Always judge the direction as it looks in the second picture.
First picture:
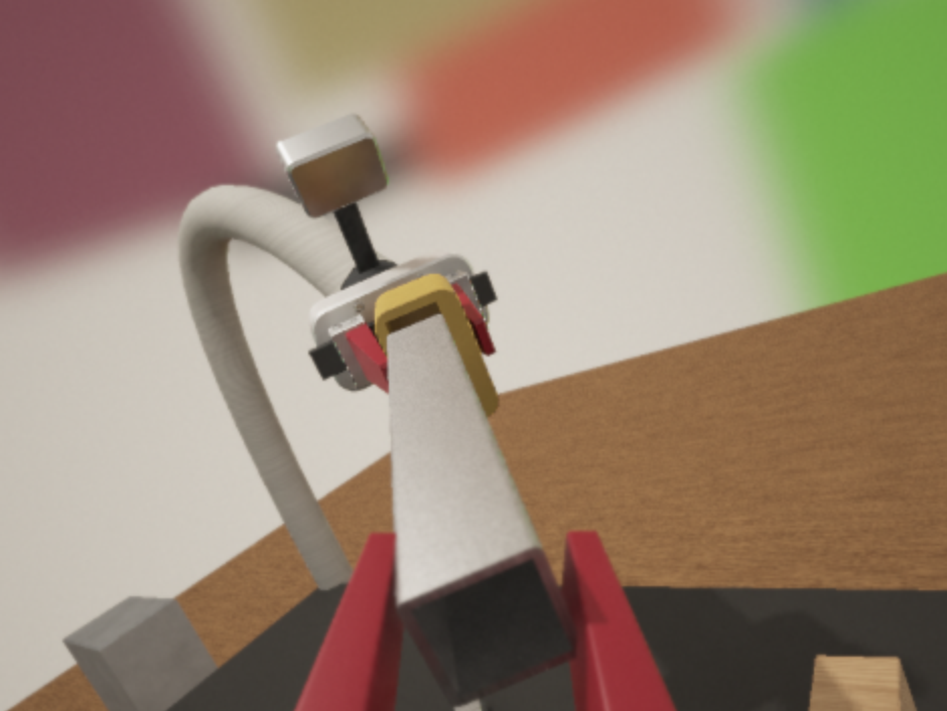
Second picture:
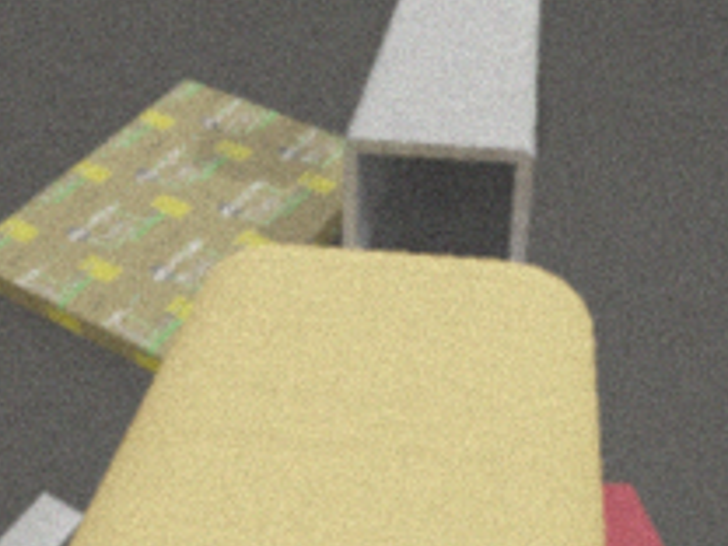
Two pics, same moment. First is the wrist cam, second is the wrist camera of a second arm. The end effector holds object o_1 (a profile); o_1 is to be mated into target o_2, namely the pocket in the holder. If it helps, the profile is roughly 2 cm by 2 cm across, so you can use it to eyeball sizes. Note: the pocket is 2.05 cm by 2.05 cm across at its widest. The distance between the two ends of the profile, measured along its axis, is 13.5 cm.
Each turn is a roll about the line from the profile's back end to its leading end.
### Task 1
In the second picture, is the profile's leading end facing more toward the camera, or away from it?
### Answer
Toward
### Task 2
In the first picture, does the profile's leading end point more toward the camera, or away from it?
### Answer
Away
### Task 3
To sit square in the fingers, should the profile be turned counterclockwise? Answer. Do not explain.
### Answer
Yes
